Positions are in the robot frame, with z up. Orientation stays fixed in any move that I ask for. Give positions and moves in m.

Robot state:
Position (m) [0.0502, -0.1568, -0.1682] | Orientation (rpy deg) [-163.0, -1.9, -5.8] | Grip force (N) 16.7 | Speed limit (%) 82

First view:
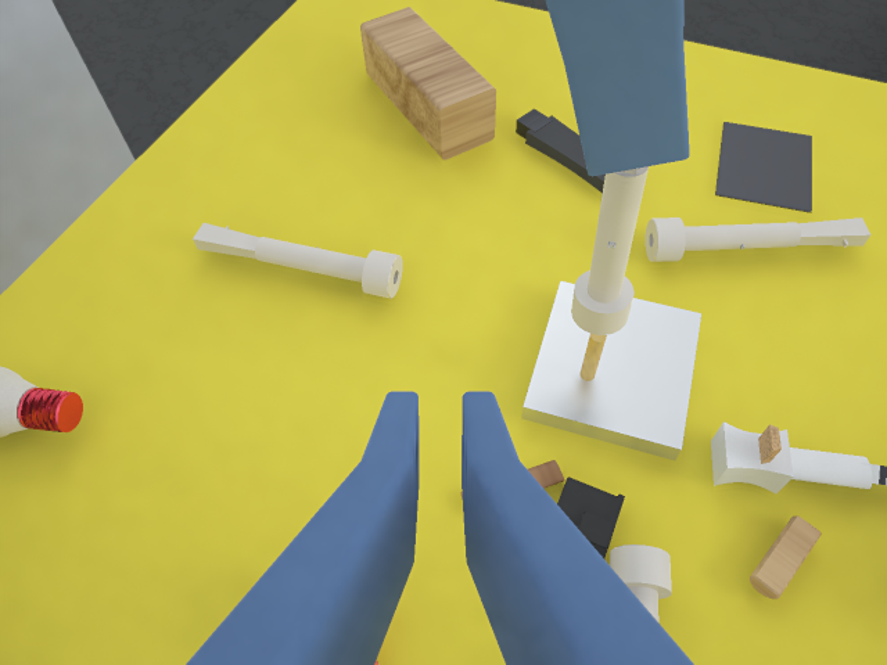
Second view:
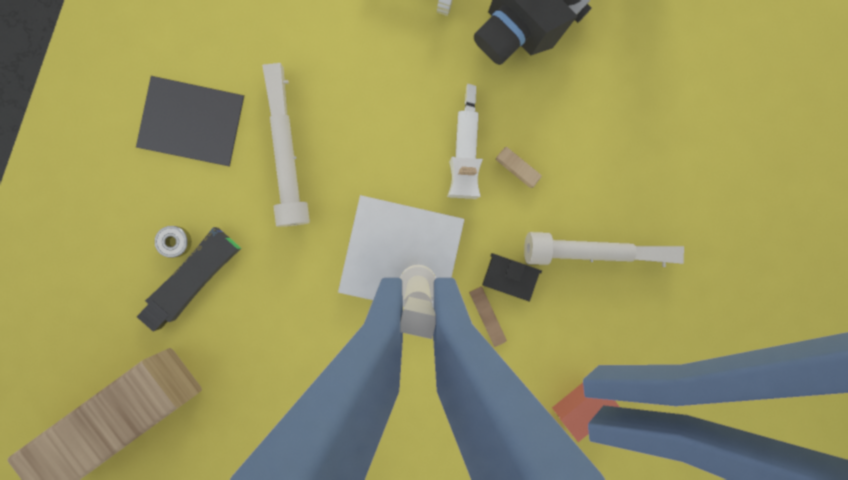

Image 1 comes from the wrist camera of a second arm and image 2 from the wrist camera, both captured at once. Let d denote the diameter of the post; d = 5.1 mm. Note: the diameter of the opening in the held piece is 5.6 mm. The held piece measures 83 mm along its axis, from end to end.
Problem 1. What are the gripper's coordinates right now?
[0.0502, -0.1568, -0.1682]
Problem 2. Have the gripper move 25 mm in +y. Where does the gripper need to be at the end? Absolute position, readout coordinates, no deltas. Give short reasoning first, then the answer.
Now at [0.0502, -0.1568, -0.1682]
Move by [0.0000, 0.0250, 0.0000]
x: 0.0502 + 0.0000 = 0.0502
y: -0.1568 + 0.0250 = -0.1318
z: -0.1682 + 0.0000 = -0.1682
Final answer: [0.0502, -0.1318, -0.1682]
